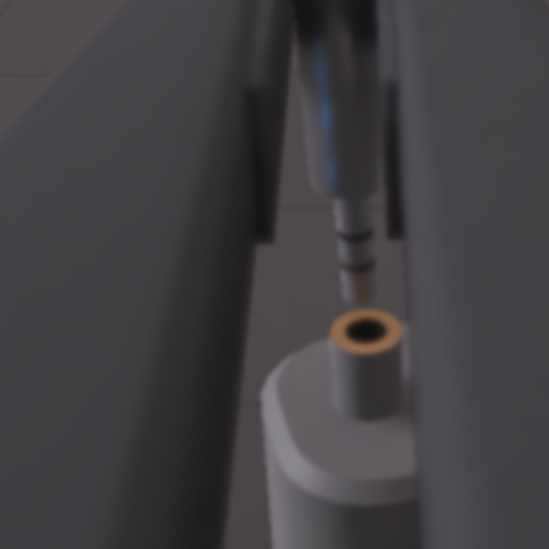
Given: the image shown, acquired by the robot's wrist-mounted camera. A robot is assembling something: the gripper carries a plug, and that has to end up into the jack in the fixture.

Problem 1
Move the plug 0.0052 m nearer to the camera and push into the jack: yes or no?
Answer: Yes. It's already straight, so go ahead.
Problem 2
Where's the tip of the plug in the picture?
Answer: (361, 298)
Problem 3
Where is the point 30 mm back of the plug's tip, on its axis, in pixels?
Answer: (337, 29)
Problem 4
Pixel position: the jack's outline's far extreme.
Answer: (365, 318)
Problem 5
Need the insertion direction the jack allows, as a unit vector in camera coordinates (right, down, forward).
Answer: [0.04, 0.92, 0.40]
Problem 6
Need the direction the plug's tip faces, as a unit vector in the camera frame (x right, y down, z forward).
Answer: [0.07, 0.92, 0.40]
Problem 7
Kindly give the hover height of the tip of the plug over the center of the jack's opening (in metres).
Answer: 0.0002 m
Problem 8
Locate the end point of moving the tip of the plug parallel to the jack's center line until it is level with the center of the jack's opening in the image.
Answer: (361, 300)
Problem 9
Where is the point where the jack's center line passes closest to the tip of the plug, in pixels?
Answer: (366, 329)
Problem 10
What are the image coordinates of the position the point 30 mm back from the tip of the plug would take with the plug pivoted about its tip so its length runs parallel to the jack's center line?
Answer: (348, 28)
